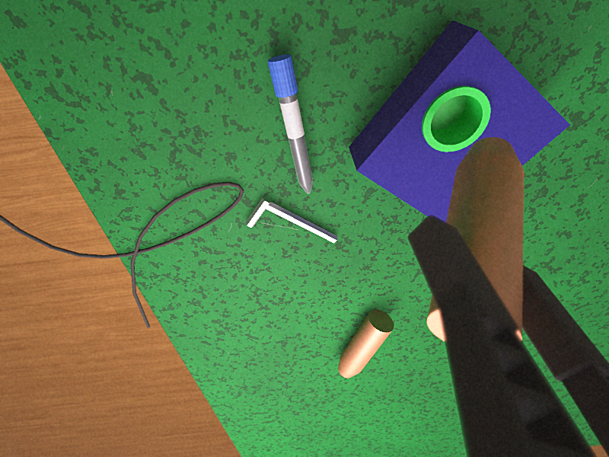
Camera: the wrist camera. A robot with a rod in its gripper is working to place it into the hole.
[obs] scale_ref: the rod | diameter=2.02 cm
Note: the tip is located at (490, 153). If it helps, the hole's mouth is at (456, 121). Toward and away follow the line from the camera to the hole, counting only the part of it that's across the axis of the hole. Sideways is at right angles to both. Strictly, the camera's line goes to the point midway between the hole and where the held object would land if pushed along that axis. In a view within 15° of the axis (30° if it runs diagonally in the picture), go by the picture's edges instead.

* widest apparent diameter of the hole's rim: 58 px
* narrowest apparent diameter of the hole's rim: 43 px
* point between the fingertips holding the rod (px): (475, 255)
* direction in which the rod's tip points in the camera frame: [0.37, -0.73, 0.58]
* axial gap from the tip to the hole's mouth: 29.7 mm
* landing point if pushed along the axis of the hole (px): (457, 122)
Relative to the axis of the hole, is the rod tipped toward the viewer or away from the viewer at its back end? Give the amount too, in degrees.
toward, 12 degrees
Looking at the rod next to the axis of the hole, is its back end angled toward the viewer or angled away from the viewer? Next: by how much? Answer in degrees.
toward, 12 degrees
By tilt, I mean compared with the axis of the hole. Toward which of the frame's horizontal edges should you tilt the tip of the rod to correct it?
Toward the bottom edge
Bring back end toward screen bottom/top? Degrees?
Toward screen top, 25°
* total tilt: 28 degrees
